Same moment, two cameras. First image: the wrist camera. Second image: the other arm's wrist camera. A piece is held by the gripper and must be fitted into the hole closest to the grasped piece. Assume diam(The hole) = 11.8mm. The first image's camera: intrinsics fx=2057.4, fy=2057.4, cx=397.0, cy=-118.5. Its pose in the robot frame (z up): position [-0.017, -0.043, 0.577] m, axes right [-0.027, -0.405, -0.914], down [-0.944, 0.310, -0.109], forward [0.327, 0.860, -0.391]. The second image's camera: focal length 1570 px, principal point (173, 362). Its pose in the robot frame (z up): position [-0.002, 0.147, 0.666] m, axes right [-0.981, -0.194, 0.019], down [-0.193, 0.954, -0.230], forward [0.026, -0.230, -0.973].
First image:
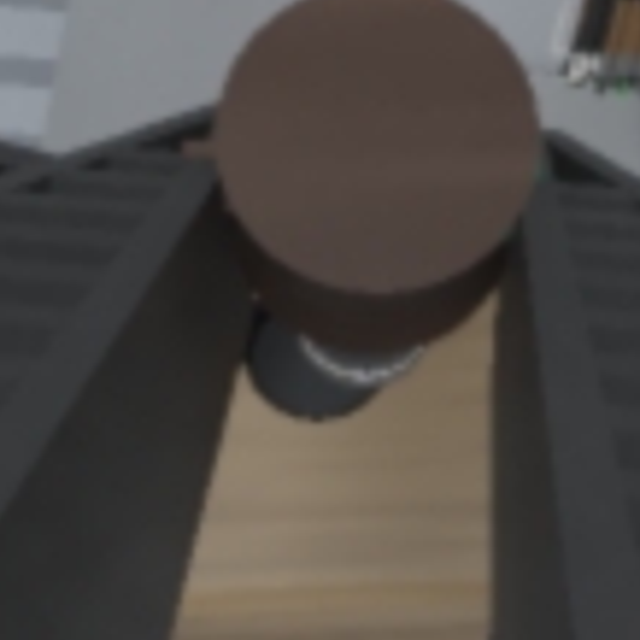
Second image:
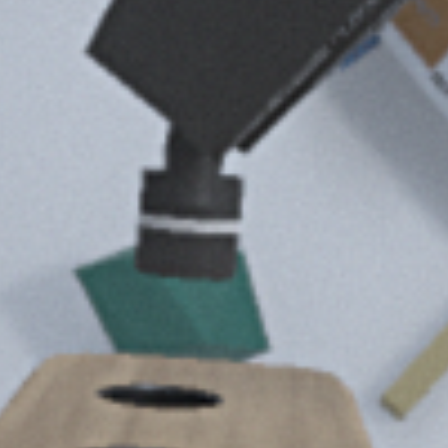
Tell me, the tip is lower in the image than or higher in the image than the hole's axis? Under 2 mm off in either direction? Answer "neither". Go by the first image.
neither

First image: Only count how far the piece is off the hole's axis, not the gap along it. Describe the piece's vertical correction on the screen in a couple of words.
Move it up

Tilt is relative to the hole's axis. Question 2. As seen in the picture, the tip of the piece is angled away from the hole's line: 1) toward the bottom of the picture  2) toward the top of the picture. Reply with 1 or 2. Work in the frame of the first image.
2

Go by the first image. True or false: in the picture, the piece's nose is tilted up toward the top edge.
True

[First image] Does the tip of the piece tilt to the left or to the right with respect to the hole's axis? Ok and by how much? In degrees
1 deg left

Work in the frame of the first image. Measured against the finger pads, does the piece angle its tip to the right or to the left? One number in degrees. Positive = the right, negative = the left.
-2

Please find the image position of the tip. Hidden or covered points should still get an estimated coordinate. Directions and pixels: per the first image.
(363, 321)

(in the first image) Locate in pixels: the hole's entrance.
(318, 342)

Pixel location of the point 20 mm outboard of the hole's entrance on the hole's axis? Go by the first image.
(310, 274)

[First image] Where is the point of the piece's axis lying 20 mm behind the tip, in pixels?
(368, 254)

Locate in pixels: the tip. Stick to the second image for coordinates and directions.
(184, 274)

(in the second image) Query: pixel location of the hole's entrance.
(160, 396)

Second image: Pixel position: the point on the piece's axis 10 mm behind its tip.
(193, 175)

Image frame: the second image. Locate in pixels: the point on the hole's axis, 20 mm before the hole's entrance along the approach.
(172, 194)

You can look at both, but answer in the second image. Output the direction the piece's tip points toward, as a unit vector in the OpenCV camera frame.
[-0.09, 0.99, 0.15]

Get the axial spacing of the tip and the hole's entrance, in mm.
11.8

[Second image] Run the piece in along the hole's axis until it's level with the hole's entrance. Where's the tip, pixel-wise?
(177, 390)

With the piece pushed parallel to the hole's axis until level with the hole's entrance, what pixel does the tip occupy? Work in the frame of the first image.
(365, 358)

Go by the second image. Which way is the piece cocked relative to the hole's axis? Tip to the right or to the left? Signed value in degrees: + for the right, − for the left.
-2
